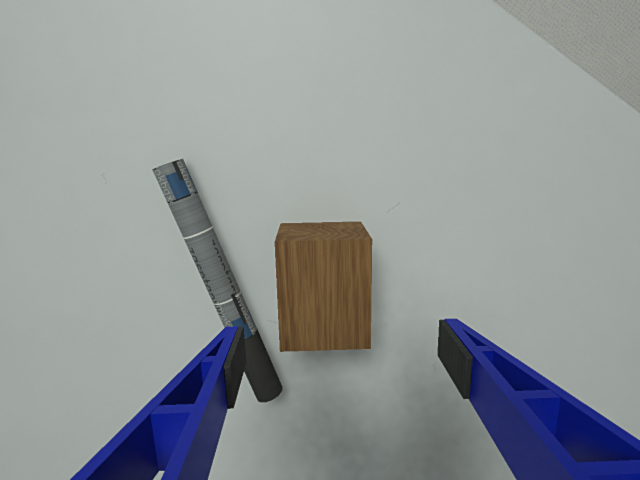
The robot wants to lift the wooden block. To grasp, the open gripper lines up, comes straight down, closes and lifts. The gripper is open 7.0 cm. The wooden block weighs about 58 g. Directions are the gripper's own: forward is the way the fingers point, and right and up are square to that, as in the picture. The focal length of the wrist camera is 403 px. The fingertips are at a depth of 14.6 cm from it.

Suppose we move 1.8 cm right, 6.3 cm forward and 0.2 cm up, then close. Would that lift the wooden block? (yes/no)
no
